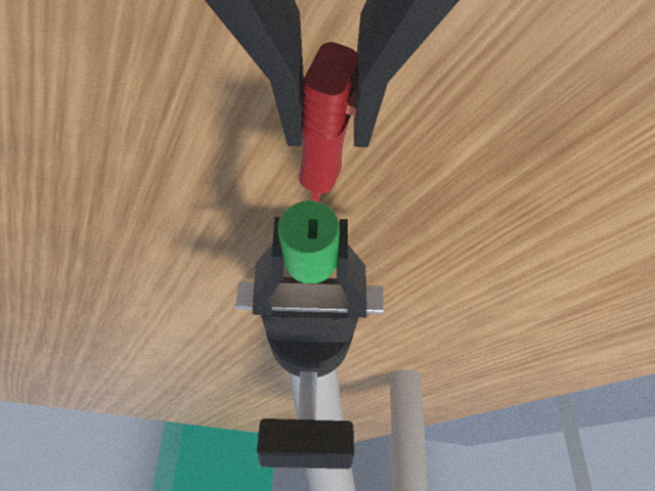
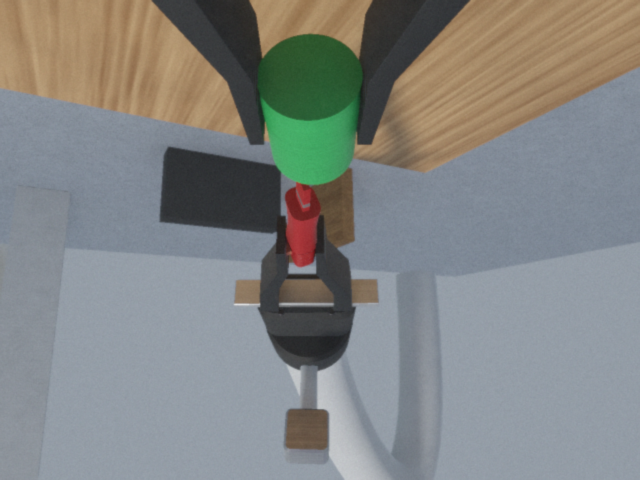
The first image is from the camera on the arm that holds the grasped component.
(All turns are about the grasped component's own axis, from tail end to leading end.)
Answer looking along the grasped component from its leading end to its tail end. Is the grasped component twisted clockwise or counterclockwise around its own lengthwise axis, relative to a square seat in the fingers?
counterclockwise

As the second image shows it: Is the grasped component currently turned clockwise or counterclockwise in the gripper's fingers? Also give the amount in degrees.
20.9 degrees counterclockwise

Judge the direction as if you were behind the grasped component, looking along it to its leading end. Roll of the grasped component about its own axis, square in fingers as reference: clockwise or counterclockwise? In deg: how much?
20.9 degrees clockwise

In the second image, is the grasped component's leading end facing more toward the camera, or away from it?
toward
